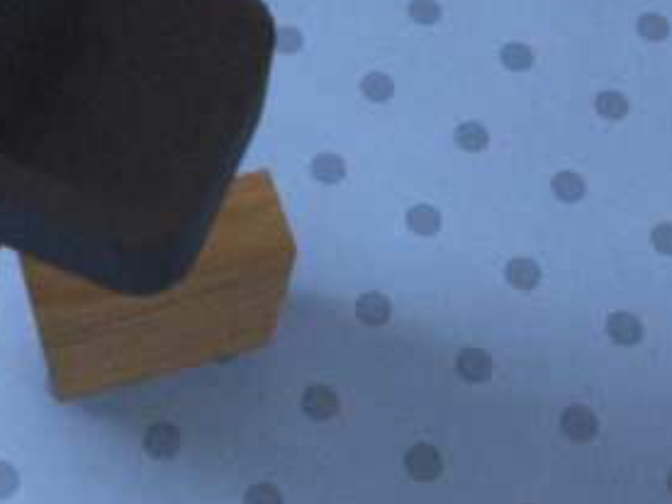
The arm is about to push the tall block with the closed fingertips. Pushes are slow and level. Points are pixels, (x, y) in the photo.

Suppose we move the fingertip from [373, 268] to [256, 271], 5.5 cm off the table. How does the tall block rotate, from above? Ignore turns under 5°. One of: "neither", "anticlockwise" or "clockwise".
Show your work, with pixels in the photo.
In the photo, it goes mostly left.
The center of mass is at [153, 295]. Projected to the push's height, it's at [154, 274].
The push's line passes through the center of mass.
Pushing left, through the center of mass, slides it with almost no turn.
Answer: neither
